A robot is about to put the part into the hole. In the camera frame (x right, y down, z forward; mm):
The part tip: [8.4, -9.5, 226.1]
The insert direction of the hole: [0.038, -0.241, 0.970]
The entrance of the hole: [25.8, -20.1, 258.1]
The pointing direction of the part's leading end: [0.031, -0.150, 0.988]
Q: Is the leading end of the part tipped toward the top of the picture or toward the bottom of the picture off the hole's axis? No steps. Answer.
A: down
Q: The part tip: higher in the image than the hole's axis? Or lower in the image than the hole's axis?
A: lower
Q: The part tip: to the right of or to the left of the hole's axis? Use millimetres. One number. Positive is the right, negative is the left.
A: -16.2
